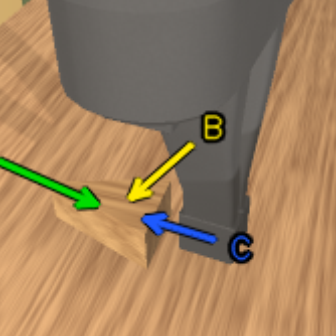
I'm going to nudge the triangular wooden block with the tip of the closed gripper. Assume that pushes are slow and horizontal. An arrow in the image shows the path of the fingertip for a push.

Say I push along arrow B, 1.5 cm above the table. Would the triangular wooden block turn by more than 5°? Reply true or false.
true
